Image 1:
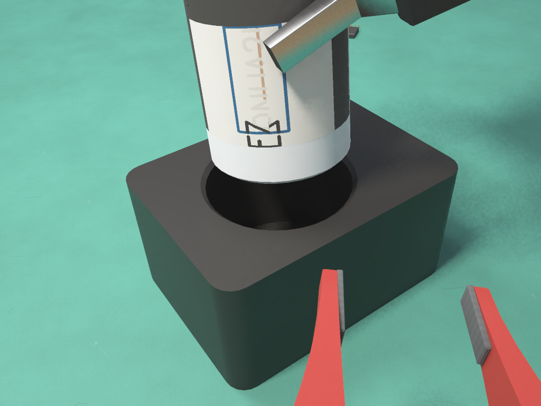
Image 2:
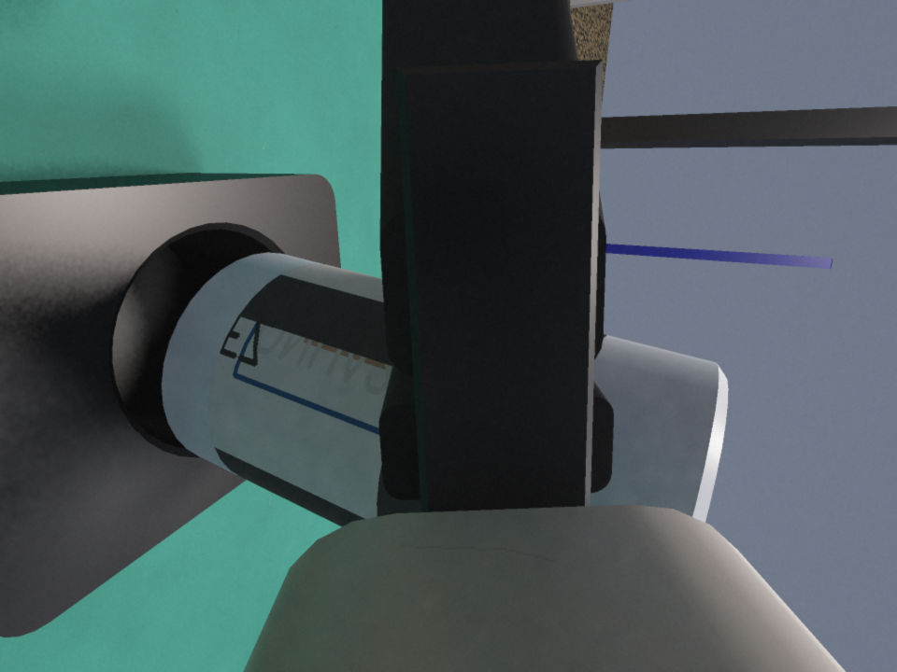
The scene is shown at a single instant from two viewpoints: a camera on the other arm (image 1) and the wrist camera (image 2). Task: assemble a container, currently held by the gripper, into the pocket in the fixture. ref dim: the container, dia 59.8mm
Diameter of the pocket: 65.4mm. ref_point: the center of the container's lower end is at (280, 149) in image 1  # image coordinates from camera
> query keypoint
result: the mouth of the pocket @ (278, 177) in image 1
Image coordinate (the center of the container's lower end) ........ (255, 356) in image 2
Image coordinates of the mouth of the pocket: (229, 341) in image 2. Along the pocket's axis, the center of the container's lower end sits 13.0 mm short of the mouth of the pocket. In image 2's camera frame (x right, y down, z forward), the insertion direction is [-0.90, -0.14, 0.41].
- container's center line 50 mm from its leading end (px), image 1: (269, 33)
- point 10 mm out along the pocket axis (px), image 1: (277, 159)
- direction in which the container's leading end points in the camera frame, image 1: [0.10, 0.83, 0.55]
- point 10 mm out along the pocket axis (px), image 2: (254, 346)
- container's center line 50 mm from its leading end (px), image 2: (406, 410)
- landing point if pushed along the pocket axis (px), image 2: (222, 349)
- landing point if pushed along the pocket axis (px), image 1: (281, 173)
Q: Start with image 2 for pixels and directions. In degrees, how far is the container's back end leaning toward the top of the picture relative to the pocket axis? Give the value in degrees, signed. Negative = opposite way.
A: -6
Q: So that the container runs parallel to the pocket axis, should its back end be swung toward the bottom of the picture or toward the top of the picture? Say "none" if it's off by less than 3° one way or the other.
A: up
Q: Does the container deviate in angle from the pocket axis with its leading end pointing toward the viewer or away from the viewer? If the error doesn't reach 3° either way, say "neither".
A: neither
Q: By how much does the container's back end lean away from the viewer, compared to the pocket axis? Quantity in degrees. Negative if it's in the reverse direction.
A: 2
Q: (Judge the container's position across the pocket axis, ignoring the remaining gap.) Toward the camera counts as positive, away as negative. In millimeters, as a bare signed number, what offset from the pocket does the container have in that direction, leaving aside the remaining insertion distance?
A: 1.6
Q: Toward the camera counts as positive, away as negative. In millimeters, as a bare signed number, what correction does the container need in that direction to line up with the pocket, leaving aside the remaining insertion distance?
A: -1.6
